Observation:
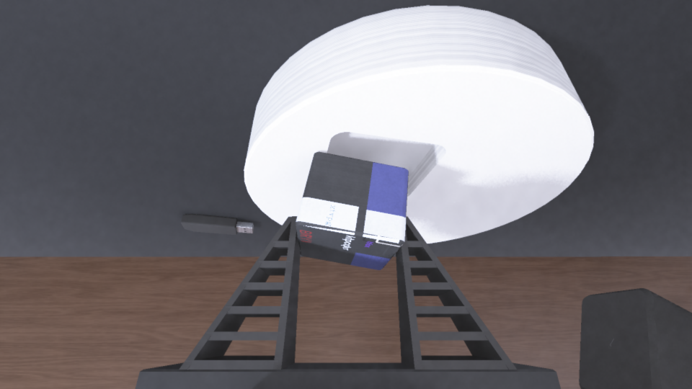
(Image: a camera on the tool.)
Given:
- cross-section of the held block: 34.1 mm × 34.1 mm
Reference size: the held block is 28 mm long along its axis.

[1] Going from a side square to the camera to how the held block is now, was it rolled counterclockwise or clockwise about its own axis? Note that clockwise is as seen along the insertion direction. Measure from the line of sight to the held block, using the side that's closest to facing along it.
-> clockwise
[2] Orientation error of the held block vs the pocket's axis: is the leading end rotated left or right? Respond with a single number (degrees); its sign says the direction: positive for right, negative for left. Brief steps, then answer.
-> Leading end at [355, 183]
20 mm back along its center line: [348, 229]
If it were straight, that would be at [357, 230]
The difference has a component of 8.4 px left
At about 2.71 px/mm, that's 8.4 / 2.71 = 3.1 mm
Its tail end leans asin(3.1 / 20) = 9° that way, so its leading end points right
Answer: 9
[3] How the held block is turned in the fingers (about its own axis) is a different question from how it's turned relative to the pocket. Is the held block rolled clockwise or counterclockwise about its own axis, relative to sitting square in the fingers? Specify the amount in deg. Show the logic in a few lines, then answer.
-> Across its leading end, its midline runs from [316, 176] to [395, 191]
Square in the fingers, that would run from [316, 178] to [396, 188]
So it's rolled about 6° clockwise
Answer: clockwise, 6 degrees
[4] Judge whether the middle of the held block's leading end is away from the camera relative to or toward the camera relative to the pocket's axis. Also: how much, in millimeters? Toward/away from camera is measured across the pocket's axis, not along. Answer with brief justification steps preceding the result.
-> Leading end at [355, 183], pocket at [376, 171]
Gap along the axis ≈ 3.0 mm
Pushed straight in, it lands at [355, 177]
Its miss has a component of 4.4 px away from the camera
Scale that way ≈ 1.33 px/mm
Offset = 4.4 / 1.33 = 3.3 mm
Answer: away, 3.3 mm
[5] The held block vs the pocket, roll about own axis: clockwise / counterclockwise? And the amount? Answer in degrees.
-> counterclockwise, 6 degrees
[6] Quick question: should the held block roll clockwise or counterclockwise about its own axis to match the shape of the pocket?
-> clockwise
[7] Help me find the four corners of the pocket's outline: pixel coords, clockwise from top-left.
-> [332, 129], [452, 146], [405, 200], [316, 191]
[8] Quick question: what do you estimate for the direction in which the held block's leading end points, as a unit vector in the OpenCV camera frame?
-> [0.15, -0.86, 0.48]
